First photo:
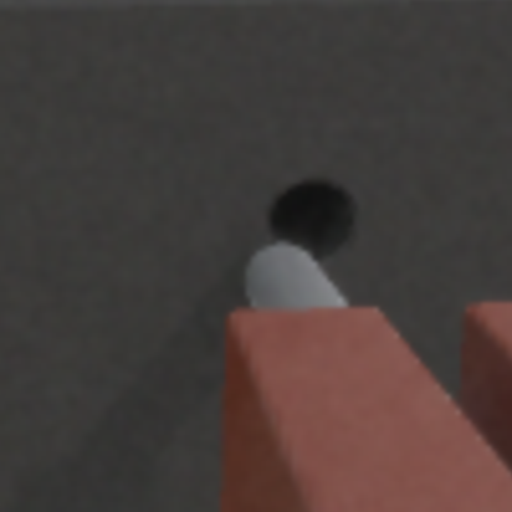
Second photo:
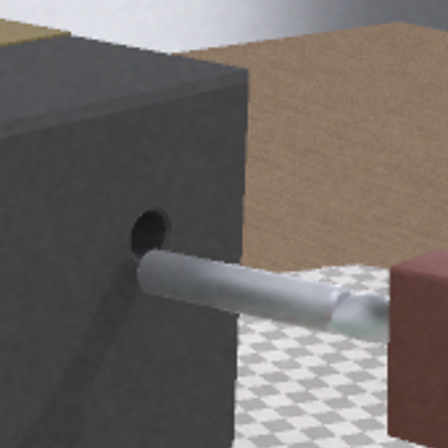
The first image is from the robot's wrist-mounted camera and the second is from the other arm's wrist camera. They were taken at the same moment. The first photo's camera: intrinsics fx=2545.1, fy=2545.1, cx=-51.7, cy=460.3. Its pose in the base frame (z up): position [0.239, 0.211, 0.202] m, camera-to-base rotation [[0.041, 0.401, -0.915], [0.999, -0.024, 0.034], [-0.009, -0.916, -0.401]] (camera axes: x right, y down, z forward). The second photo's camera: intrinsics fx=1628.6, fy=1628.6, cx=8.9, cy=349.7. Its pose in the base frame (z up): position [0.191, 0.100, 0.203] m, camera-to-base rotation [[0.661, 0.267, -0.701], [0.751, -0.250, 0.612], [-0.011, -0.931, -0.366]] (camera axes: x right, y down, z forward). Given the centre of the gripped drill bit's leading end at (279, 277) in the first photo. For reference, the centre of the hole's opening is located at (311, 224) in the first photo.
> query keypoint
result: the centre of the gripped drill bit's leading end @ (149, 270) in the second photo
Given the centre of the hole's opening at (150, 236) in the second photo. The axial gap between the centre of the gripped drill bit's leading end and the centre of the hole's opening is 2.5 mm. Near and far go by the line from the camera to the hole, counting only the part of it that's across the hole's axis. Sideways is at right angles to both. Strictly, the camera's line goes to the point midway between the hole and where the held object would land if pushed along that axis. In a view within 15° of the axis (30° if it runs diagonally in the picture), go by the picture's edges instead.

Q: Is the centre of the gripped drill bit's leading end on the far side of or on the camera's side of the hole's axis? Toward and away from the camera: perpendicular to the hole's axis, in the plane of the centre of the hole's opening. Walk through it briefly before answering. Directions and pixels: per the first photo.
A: The first photo: leading end at (279, 277), hole at (311, 224)
The second photo: leading end at (149, 270), hole at (150, 236)
Let g be the gap along the axis, d the offset away from the first photo's camera, and s the offset to the right in the first photo
s ≈ -4.0 mm
In the first photo it looks 2.4 mm out along the axis: 0.36 g + 0.93 d + 0.03 s = 2.4
In the second photo it looks 1.1 mm out along the axis: 0.75 g + 0.51 d + 0.41 s = 1.1
Solving: g = 2.5 mm, d = 1.8 mm
Answer: Far side

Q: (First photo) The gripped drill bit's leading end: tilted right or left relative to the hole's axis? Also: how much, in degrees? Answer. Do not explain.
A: 3 degrees left

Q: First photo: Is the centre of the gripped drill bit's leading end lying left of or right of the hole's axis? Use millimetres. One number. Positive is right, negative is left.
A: -4.0

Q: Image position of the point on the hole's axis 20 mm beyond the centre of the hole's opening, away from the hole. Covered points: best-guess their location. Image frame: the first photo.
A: (359, 313)

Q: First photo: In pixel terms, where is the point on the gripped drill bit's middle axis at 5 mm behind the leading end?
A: (291, 294)

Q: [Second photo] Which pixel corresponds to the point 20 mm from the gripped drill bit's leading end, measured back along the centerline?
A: (272, 296)

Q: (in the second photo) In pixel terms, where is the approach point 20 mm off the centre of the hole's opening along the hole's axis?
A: (270, 272)

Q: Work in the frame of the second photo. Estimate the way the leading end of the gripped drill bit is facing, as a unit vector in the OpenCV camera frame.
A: [-0.68, -0.19, 0.71]

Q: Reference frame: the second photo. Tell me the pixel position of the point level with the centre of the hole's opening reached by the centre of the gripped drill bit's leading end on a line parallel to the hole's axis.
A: (135, 266)

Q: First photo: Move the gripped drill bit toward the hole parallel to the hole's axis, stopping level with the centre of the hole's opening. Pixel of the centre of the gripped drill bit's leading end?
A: (274, 266)

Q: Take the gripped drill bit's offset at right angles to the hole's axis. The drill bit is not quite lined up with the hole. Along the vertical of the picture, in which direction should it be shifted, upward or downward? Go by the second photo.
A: Upward

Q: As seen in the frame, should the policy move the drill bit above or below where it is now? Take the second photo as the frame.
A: Above

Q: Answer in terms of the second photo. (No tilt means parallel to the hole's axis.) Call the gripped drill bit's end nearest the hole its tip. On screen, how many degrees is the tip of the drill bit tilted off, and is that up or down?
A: 5°, down

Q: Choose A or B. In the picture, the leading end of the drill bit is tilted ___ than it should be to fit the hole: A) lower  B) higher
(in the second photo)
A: A
